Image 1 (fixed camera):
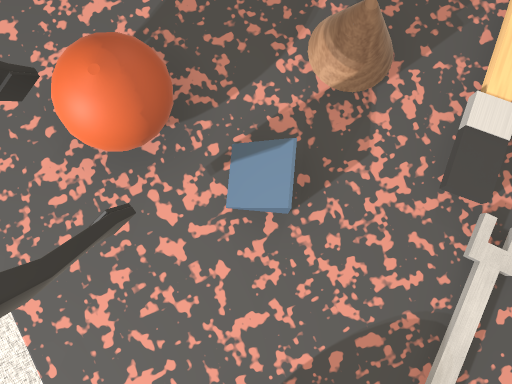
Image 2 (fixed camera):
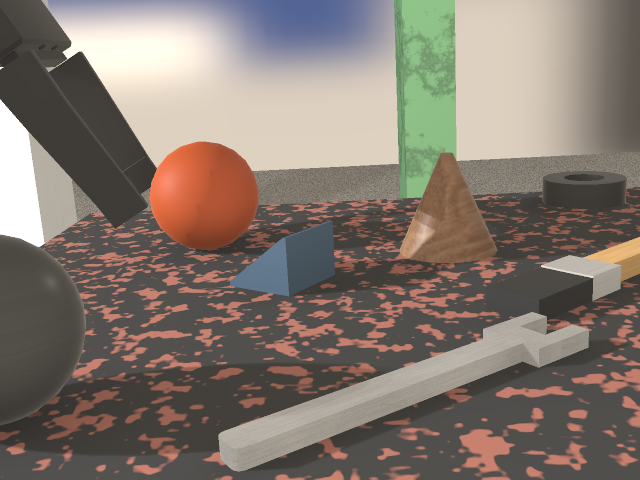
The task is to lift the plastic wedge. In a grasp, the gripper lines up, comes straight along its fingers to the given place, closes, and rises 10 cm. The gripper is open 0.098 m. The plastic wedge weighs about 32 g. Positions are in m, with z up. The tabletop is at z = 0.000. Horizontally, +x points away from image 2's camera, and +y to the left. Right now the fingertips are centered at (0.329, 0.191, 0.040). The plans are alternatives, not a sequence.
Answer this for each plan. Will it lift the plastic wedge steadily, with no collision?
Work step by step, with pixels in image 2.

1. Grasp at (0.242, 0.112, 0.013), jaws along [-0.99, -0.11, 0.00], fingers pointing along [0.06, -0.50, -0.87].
Open fingertips: (250, 248) and (255, 297)
Their height above the table: 0.013 m
Way in: clear.
The fingers overlap it by 0.005 m from their tips.
They meet a corner or a slope.
That's too steep for friction to hold.
Answer: No.

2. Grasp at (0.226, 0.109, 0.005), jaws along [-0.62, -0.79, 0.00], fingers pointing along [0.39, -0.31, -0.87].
Open fingertips: (195, 280) and (329, 307)
Their height above the table: 0.005 m
Way in: a finger hits the table at (328, 325).
Answer: No.
